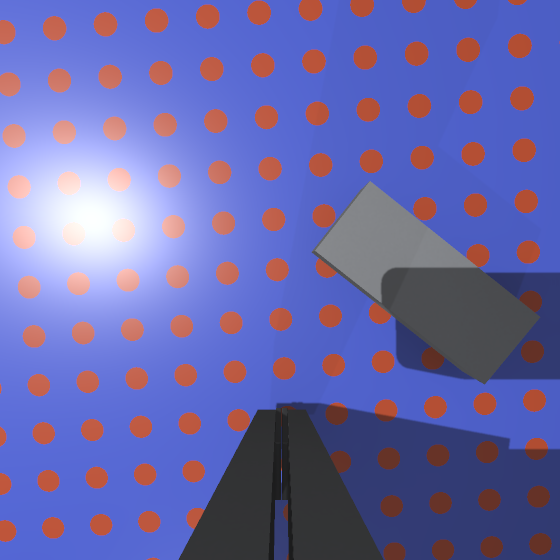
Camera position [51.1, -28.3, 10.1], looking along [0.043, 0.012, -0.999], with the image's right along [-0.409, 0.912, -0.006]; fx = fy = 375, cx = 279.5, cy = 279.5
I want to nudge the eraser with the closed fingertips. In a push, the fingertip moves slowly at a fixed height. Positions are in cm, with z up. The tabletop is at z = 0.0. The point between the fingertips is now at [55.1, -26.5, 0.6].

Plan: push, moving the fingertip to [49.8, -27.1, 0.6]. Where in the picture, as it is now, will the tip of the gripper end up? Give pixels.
[349, 236]

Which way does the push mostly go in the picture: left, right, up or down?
up

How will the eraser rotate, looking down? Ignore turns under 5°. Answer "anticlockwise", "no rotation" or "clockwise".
clockwise
